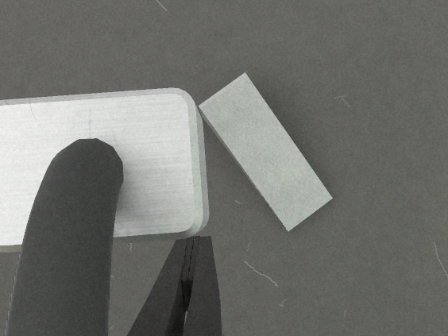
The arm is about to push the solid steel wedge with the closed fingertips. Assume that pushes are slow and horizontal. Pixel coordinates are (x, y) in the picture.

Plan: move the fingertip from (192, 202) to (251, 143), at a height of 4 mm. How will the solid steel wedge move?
It slides along with almost no turn.
